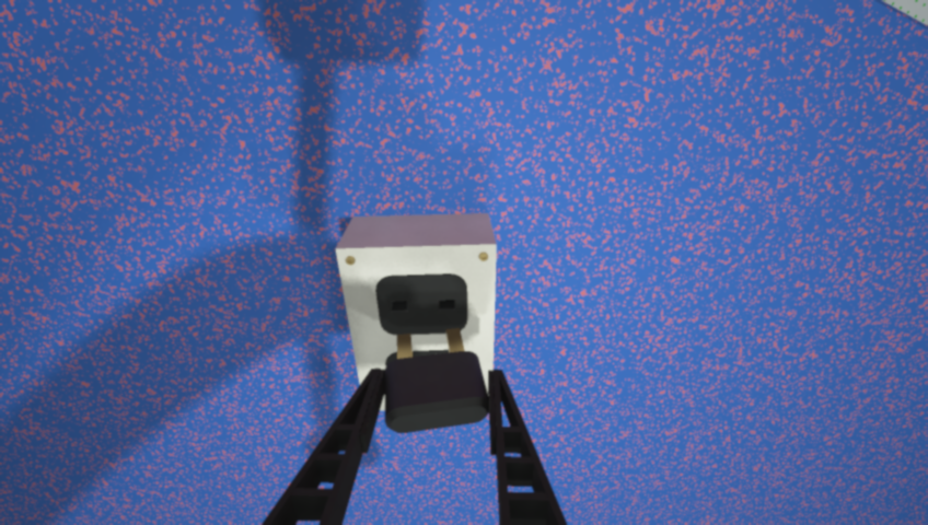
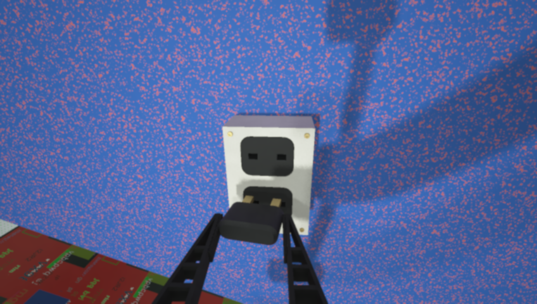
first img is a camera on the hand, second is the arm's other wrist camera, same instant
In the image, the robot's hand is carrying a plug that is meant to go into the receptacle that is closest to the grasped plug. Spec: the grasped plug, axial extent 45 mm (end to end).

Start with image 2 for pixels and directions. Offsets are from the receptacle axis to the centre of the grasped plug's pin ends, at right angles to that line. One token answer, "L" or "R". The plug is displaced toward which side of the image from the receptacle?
L

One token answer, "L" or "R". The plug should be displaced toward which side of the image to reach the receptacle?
R

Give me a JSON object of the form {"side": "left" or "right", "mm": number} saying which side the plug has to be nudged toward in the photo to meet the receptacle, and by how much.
{"side": "right", "mm": 4.1}

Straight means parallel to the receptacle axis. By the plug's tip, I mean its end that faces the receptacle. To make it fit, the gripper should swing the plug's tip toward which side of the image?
Left

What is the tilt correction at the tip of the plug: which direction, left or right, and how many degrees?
Left, 8°

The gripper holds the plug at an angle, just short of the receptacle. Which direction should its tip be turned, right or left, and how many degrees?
Left, 8 degrees

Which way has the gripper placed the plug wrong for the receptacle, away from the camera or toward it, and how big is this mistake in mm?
Toward the camera, 9.3 mm.

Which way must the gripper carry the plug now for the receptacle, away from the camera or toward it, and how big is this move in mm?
Away from the camera, 9.3 mm.

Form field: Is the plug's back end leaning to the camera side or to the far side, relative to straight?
The back end leans 4° to the camera side.

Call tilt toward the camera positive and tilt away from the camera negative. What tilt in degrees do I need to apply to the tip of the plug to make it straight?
+4°

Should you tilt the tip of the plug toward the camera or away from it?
toward
